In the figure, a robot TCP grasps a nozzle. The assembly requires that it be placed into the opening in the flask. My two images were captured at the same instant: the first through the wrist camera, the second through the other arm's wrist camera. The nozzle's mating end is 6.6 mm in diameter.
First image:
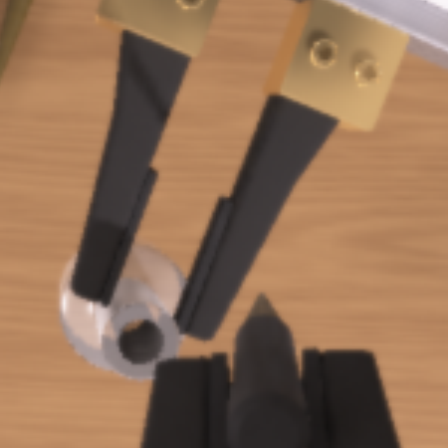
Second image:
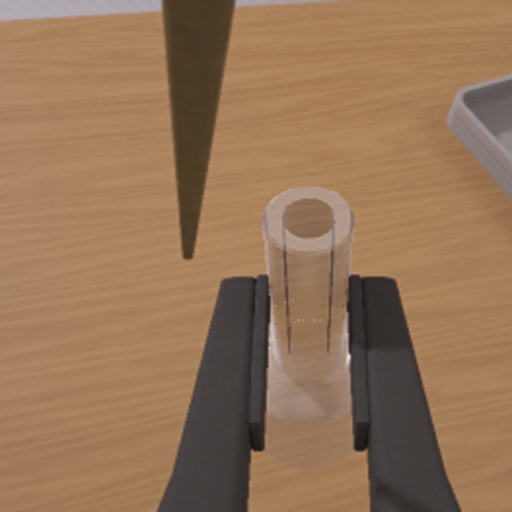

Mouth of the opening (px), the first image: (141, 342)
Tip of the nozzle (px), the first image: (261, 297)
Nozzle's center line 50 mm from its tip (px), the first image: (265, 370)
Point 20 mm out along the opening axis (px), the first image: (152, 366)
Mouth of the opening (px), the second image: (308, 217)
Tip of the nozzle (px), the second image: (187, 255)
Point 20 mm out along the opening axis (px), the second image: (308, 101)
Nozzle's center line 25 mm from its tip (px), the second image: (196, 59)
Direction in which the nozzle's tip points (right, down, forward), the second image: [-0.16, 0.66, 0.73]
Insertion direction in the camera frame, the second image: [0.00, 0.60, 0.80]
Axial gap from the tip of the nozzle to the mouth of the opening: 10 mm
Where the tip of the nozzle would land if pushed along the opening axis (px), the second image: (199, 302)
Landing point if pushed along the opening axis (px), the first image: (250, 289)
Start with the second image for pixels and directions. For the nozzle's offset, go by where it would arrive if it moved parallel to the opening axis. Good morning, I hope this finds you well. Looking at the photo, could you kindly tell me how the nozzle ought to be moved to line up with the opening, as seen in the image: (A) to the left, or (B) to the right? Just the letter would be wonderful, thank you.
B
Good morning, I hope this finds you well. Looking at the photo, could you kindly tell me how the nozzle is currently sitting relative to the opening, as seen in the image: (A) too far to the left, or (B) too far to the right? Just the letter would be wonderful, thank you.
A
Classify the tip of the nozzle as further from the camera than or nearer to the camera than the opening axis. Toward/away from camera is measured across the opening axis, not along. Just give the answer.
Nearer
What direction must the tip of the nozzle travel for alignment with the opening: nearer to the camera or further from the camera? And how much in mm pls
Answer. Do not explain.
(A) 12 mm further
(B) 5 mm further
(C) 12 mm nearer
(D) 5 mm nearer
A
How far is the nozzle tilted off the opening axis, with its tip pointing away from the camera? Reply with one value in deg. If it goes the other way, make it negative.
-4
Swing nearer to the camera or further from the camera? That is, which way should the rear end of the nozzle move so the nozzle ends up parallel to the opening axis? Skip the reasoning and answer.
Nearer
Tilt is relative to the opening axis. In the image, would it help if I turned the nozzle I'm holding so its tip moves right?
Yes
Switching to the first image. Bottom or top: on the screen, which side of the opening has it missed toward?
top
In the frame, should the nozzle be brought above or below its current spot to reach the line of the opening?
Below
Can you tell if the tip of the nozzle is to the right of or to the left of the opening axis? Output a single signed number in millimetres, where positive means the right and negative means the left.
18
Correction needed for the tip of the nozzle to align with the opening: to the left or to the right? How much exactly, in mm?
Left, 18 mm
